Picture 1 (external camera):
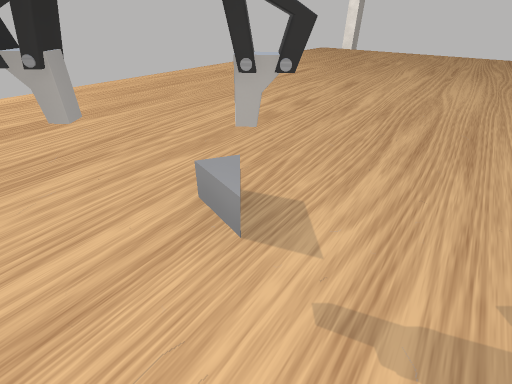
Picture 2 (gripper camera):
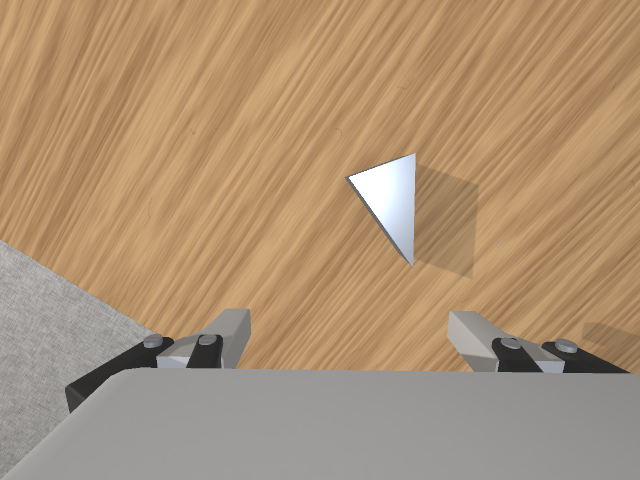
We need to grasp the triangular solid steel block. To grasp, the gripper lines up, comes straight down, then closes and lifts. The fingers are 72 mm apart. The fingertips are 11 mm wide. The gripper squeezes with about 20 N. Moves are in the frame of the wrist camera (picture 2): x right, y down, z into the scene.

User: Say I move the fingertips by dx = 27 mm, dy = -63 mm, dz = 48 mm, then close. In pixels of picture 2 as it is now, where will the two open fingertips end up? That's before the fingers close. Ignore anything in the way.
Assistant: (323, 179) and (457, 180)

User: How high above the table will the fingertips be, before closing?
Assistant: 13 mm

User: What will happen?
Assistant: It's held firmly, and lifts cleanly.

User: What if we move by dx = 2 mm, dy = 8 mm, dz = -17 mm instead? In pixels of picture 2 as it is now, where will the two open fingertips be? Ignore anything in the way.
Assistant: (242, 365) and (479, 368)

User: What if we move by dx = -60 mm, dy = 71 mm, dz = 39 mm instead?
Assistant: (150, 441) and (293, 443)
